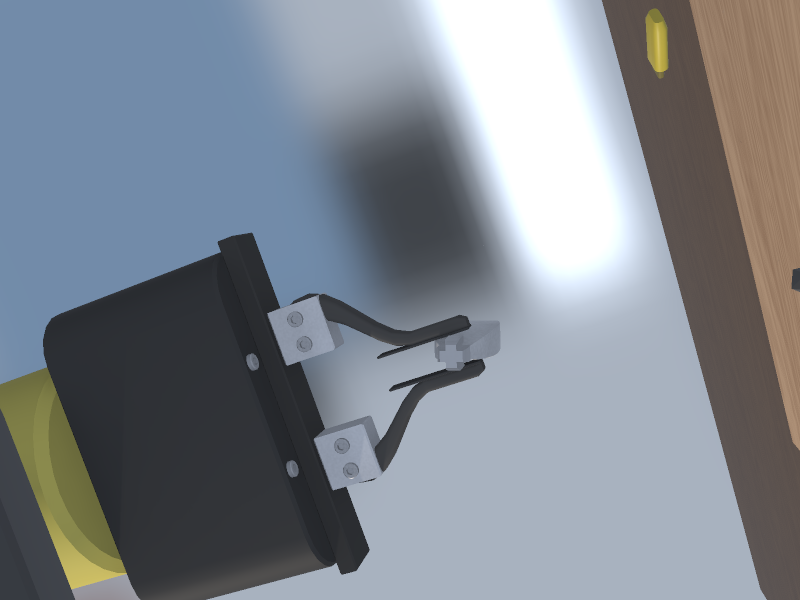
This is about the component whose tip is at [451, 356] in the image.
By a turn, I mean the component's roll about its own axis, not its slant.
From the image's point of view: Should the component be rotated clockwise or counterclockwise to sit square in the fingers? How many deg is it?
counterclockwise, 18°
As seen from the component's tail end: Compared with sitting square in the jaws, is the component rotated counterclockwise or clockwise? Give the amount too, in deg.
counterclockwise, 18°
